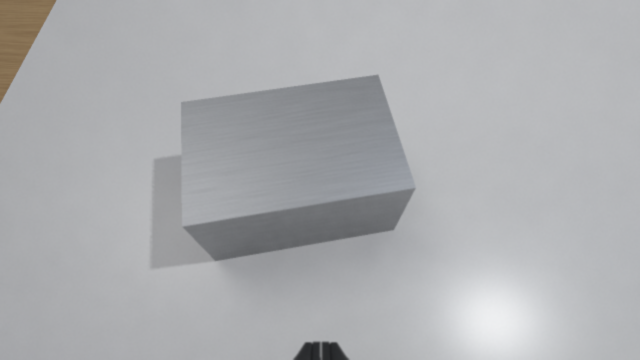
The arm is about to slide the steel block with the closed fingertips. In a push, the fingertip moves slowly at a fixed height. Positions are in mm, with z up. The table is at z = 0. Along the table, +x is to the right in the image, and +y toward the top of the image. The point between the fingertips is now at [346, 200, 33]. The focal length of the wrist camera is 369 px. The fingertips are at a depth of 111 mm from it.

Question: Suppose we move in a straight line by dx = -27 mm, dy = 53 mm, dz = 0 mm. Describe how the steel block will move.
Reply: It slides, and turns clockwise by about 15° (seen from above).

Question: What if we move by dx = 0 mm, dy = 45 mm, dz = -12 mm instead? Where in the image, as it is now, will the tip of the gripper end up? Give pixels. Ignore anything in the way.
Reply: [320, 226]

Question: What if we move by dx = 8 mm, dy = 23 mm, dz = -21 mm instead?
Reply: [342, 291]
